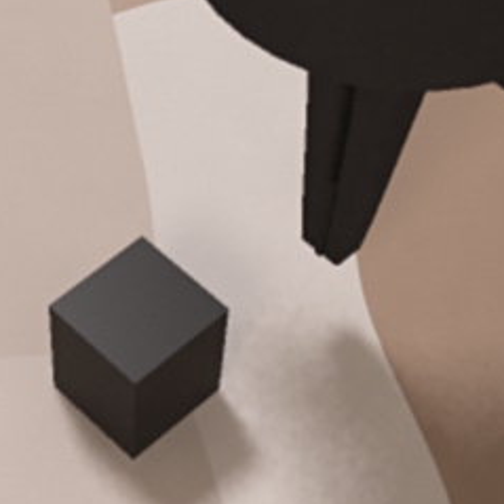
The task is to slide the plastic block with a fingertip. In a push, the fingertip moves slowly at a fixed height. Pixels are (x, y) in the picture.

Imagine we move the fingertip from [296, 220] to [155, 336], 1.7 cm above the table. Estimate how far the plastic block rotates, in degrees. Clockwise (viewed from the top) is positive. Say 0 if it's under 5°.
0
